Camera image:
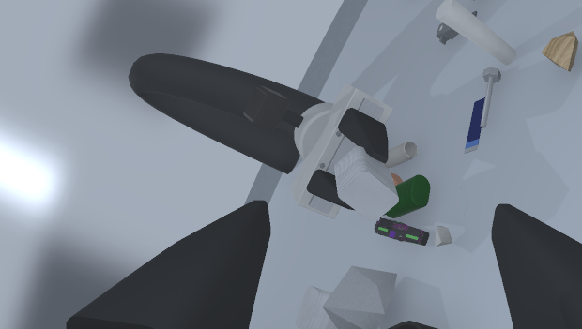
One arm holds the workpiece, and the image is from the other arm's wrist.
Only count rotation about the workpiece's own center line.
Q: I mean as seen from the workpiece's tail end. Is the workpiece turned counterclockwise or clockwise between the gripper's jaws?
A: counterclockwise
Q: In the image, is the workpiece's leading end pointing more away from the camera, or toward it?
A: toward
